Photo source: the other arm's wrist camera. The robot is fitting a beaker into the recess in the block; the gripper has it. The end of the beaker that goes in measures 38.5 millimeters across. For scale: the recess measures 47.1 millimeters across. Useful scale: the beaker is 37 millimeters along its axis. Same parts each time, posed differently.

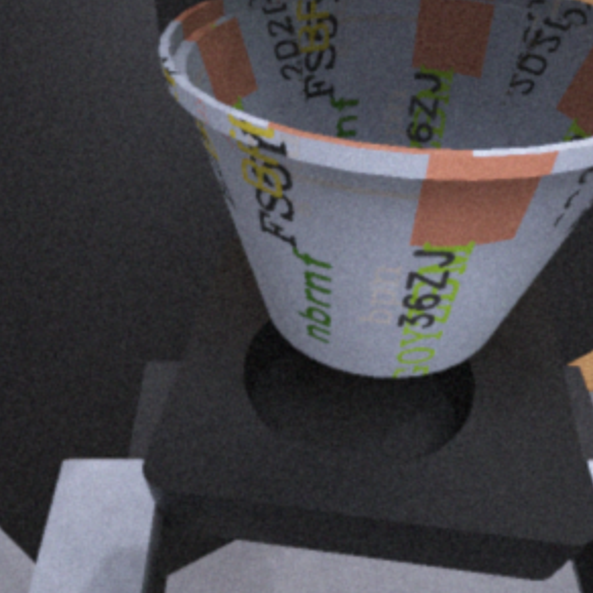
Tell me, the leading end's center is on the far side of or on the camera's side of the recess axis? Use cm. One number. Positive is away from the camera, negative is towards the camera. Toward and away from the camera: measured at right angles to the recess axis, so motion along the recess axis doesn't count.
-0.27

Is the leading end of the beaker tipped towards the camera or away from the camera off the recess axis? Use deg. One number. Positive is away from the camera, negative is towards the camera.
-1

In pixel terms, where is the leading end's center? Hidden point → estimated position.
(380, 293)

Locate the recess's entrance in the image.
(359, 369)

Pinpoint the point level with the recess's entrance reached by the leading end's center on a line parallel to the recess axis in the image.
(363, 380)

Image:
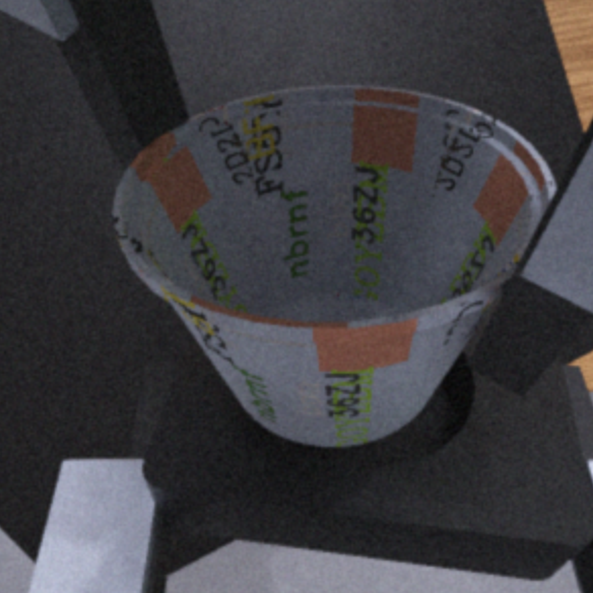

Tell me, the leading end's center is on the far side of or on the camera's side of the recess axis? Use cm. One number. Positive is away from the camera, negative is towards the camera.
-0.51

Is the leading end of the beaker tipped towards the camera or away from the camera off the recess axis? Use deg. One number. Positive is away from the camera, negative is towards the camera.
1

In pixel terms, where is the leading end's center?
(333, 361)

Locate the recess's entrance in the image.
(359, 369)

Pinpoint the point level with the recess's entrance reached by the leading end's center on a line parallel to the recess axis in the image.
(330, 384)

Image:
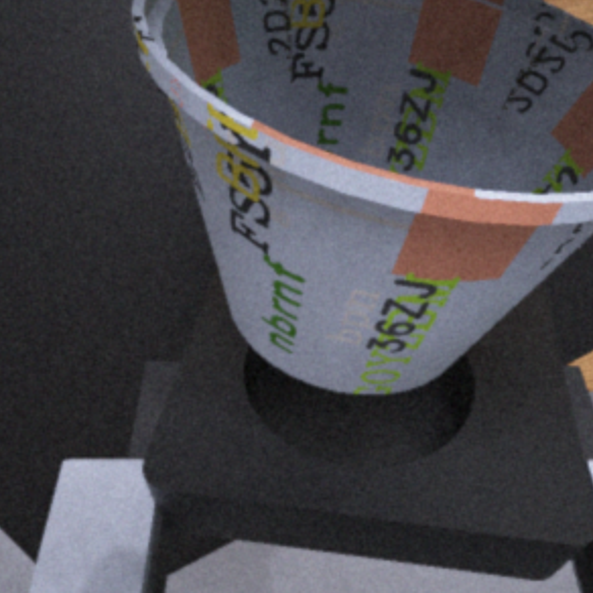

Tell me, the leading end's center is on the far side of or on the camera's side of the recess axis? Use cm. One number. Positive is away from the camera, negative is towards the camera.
-0.76

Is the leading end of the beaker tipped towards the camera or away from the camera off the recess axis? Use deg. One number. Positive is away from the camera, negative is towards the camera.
1

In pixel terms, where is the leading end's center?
(349, 299)

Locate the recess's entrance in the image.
(359, 369)

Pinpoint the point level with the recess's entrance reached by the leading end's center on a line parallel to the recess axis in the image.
(336, 394)

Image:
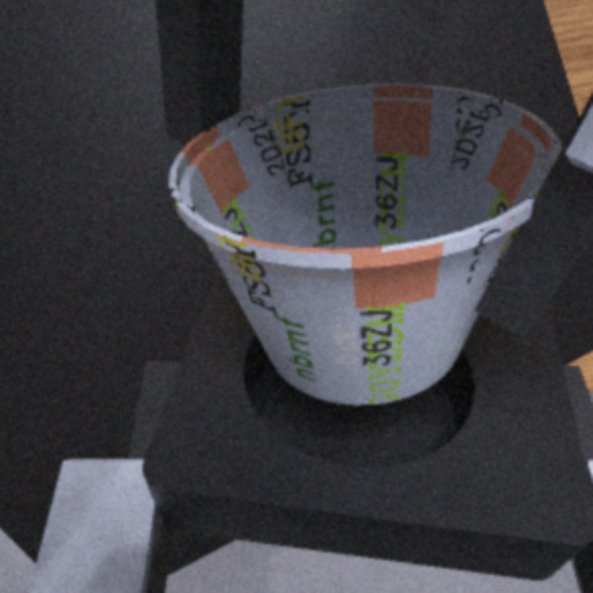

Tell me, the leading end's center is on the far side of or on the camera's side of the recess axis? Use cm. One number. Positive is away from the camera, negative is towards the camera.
0.50

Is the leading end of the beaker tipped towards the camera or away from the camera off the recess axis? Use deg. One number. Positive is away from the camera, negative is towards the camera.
-3

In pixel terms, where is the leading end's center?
(362, 335)

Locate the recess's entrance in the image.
(359, 369)

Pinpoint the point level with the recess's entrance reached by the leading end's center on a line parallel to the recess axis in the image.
(359, 351)

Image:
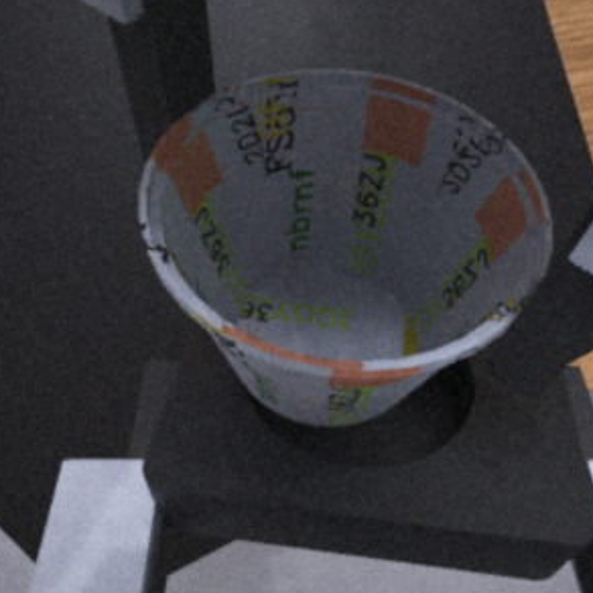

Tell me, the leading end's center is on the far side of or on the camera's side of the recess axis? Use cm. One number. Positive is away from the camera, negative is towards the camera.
0.31

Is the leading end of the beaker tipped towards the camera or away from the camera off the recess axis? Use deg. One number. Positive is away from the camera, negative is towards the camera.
11

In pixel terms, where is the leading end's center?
(326, 340)

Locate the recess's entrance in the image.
(359, 369)

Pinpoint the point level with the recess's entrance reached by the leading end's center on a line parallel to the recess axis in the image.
(325, 353)

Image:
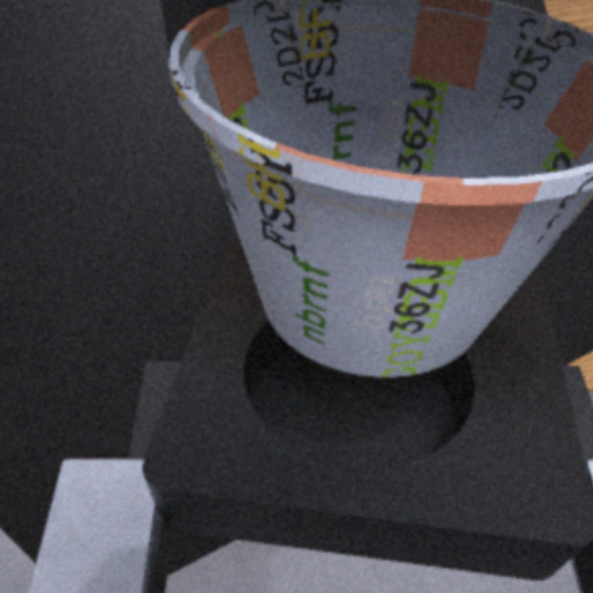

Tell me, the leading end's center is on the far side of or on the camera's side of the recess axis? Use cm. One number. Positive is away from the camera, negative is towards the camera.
0.00

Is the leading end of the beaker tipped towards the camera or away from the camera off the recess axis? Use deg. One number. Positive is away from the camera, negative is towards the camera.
0

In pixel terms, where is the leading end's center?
(372, 294)

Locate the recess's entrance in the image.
(359, 369)

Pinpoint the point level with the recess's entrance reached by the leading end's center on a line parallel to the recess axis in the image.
(359, 369)

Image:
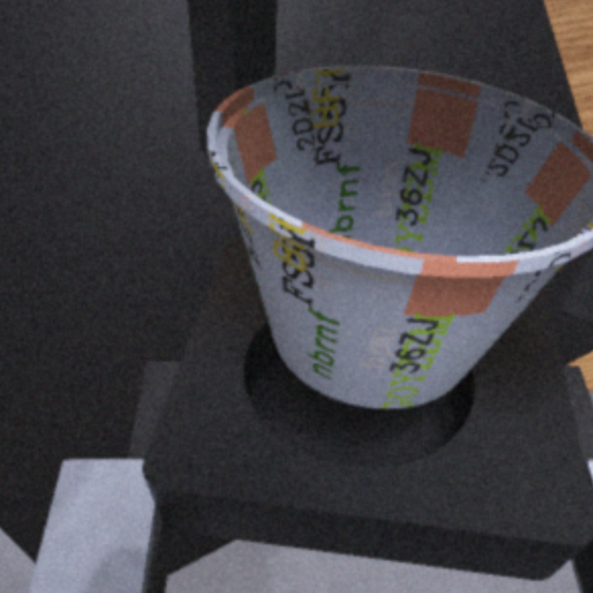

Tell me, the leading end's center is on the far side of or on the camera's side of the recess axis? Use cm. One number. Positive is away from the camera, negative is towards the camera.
0.27

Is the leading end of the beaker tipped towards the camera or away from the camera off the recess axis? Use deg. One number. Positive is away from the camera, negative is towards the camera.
-2

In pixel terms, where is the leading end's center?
(372, 332)

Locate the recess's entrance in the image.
(359, 369)

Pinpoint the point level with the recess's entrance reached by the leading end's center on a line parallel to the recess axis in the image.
(367, 361)

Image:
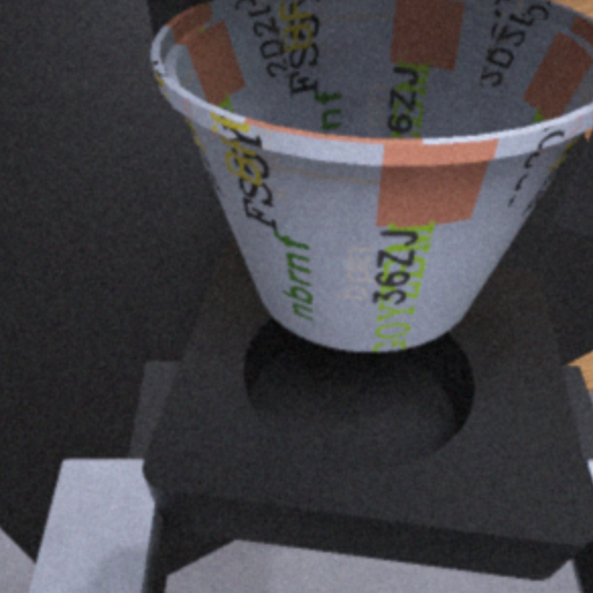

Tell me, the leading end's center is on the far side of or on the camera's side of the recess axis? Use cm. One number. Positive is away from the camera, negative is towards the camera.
0.42

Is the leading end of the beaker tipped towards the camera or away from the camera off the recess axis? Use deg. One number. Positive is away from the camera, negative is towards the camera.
0

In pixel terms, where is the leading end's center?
(364, 275)

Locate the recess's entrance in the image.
(359, 369)

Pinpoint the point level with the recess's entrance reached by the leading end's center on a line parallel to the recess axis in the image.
(352, 353)
